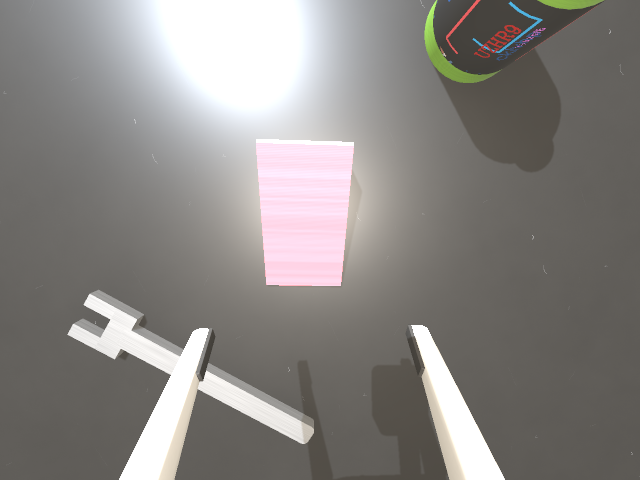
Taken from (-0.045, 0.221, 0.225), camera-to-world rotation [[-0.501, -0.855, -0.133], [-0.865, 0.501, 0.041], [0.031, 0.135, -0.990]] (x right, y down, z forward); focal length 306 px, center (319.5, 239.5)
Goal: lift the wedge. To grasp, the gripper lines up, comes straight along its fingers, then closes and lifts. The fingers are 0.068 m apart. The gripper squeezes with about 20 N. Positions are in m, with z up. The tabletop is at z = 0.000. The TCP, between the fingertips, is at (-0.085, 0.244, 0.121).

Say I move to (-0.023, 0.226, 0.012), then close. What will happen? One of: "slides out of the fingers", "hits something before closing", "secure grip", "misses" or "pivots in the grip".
hits something before closing

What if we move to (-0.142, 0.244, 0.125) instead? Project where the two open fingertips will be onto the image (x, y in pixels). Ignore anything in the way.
(295, 461) and (479, 455)

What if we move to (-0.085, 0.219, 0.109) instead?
(278, 286) and (451, 284)

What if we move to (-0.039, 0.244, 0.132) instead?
(118, 219) and (346, 218)

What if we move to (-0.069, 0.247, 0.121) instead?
(181, 298) and (377, 296)

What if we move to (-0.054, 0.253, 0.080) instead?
(189, 248) and (332, 247)

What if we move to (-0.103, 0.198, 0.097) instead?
(345, 288) and (500, 286)

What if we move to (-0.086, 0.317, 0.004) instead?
(179, 311) and (271, 310)
